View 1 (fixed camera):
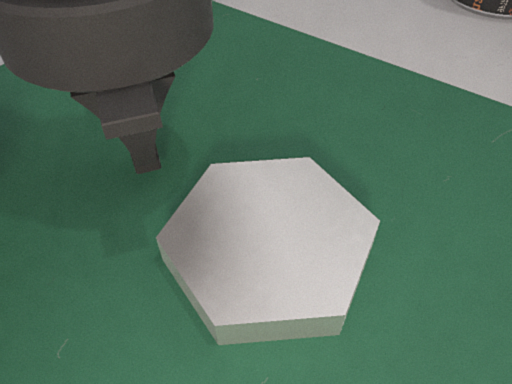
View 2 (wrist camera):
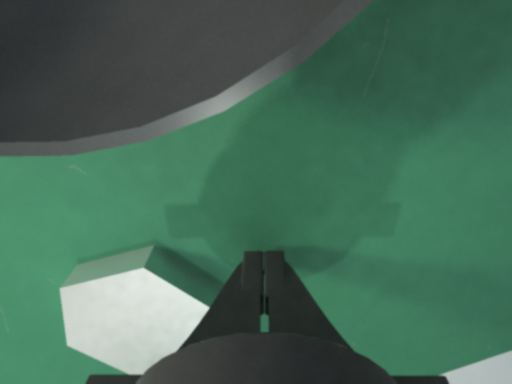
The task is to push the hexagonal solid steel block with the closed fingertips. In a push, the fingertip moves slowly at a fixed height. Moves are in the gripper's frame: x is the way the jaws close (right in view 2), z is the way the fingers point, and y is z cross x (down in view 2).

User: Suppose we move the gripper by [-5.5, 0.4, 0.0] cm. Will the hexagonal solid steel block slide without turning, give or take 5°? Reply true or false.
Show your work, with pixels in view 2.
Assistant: The push goes from [263, 259] to [144, 266].
In view 2, it goes mostly left.
The center of mass is at [145, 317].
The push's line passes above the center of mass.
Pushing left, above the center of mass, turns it counterclockwise.
Answer: false

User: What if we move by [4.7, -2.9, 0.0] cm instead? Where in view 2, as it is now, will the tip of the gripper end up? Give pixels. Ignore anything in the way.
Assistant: [380, 204]
